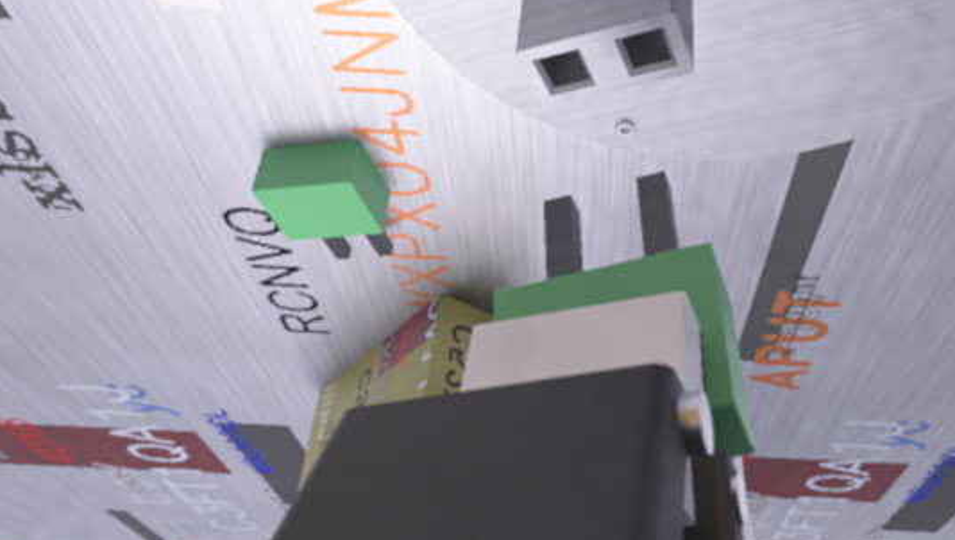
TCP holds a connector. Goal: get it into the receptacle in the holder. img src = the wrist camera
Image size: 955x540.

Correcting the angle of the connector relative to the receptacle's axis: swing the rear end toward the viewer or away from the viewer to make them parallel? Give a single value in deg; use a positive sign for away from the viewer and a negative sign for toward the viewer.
+2
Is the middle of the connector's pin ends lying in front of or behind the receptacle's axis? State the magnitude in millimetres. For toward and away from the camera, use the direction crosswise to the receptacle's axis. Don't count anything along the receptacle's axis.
in front, 0.4 mm
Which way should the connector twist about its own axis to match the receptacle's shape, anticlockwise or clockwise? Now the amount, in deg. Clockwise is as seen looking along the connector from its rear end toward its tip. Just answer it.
anticlockwise, 3°
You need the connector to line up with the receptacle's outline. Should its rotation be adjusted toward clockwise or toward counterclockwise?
It should be adjusted toward counterclockwise.
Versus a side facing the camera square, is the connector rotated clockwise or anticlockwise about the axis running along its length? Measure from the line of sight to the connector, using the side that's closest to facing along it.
anticlockwise
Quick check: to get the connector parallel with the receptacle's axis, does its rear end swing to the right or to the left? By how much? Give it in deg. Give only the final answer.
left, 6°
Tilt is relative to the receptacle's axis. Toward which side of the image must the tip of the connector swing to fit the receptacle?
Right
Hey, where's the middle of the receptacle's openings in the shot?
(604, 63)
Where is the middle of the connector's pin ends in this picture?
(607, 195)
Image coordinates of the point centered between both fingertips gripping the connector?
(618, 379)
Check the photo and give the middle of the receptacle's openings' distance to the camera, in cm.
13.0 cm
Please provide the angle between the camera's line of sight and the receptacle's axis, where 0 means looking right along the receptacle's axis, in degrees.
43°
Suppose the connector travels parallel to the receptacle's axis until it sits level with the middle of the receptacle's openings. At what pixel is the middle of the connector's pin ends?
(613, 61)
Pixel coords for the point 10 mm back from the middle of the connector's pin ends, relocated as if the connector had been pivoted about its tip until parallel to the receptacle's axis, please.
(604, 260)
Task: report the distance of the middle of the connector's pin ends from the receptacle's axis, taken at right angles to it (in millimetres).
1.2 mm
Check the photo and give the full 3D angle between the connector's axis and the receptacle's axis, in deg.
6°
